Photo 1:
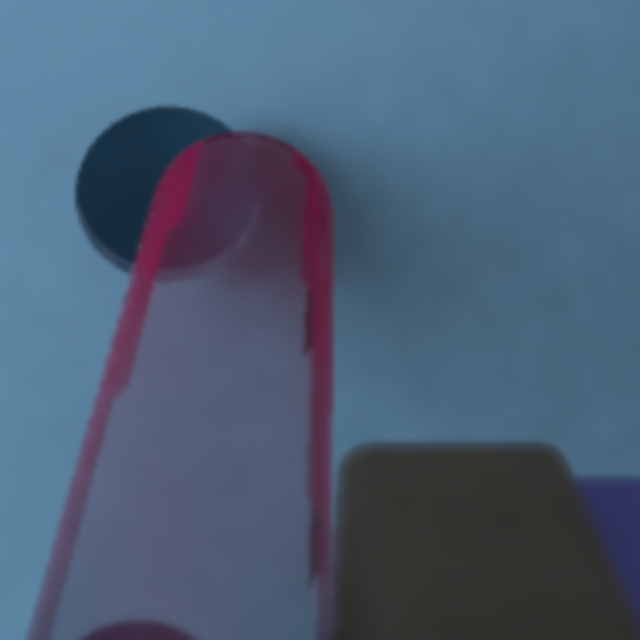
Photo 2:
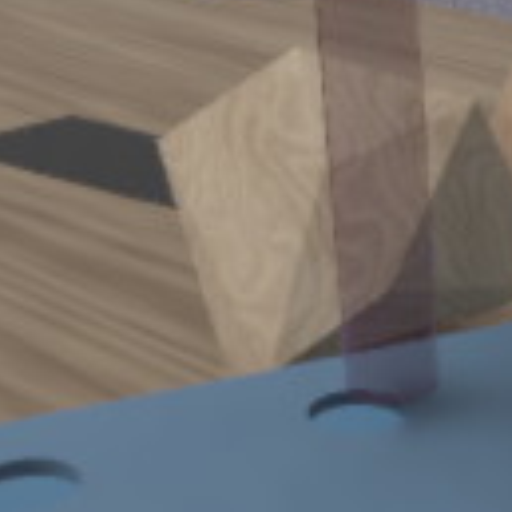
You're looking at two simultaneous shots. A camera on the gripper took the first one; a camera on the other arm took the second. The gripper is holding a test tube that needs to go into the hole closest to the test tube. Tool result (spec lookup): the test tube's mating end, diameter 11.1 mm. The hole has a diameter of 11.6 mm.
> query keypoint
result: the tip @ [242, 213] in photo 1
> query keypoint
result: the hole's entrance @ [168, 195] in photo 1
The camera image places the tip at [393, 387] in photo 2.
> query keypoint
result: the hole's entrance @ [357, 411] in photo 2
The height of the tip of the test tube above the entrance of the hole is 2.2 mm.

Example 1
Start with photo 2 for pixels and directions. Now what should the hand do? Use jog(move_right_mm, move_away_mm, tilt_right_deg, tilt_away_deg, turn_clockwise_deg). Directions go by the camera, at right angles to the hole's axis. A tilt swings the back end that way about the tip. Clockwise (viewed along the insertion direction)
jog(-4.2, -1.7, 5, 2, 0)
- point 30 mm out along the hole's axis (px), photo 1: [171, 406]
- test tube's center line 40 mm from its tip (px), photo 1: [196, 540]
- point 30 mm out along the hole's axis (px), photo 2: [361, 171]
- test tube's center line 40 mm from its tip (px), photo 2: [371, 67]
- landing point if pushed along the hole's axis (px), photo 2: [393, 403]
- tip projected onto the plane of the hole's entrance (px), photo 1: [241, 201]
